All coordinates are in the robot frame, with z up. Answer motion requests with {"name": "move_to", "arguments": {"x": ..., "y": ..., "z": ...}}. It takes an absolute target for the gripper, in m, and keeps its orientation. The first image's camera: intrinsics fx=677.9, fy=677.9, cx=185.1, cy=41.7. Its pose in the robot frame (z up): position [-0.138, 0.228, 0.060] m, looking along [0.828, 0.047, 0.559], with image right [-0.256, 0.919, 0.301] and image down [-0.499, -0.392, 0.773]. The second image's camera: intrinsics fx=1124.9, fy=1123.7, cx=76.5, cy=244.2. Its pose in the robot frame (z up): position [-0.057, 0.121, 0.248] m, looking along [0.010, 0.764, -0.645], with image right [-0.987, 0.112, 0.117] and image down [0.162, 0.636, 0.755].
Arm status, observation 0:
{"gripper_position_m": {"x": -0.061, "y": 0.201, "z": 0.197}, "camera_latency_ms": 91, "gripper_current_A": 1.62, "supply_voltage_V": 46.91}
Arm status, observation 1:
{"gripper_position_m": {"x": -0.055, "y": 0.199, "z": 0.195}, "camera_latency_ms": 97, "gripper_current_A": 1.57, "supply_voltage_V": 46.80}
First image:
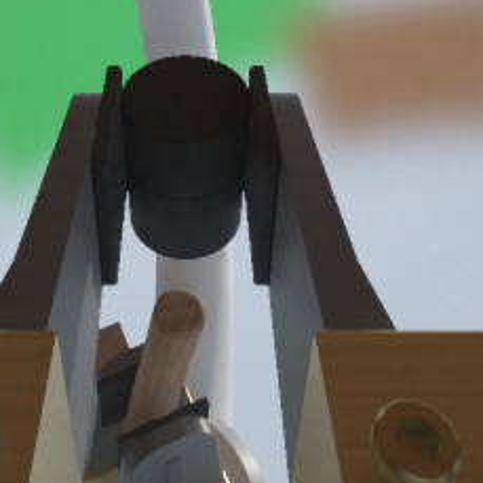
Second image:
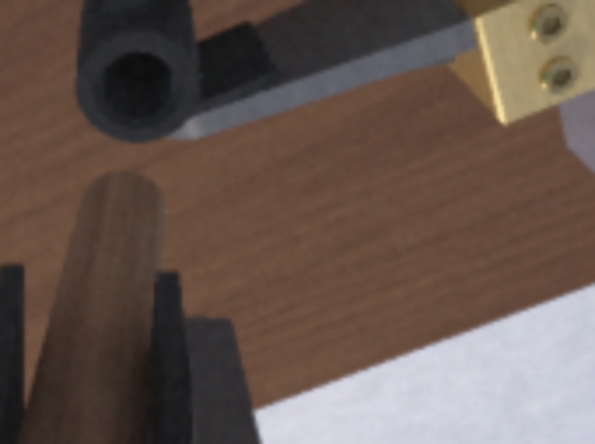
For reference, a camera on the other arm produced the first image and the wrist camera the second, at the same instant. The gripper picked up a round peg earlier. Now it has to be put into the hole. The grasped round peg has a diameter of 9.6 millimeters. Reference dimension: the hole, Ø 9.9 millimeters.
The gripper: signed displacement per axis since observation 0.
{"x": 0.006, "y": -0.002, "z": -0.002}
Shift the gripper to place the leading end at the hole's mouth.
{"name": "move_to", "arguments": {"x": -0.060, "y": 0.208, "z": 0.167}}
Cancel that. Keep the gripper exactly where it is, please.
{"name": "move_to", "arguments": {"x": -0.055, "y": 0.199, "z": 0.195}}
